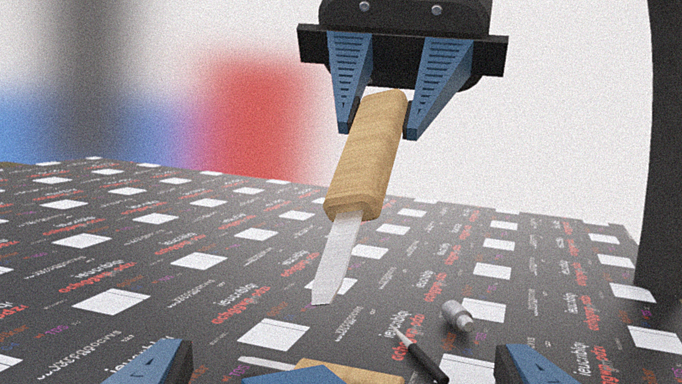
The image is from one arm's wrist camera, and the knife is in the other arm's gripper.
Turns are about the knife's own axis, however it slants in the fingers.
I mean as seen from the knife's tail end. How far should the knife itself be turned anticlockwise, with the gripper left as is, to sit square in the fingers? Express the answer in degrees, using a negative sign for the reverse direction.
20

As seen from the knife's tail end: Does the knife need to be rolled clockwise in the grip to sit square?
No

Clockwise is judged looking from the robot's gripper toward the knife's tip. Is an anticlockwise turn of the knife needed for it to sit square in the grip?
Yes

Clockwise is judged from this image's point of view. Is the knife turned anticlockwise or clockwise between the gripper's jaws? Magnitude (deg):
20° anticlockwise
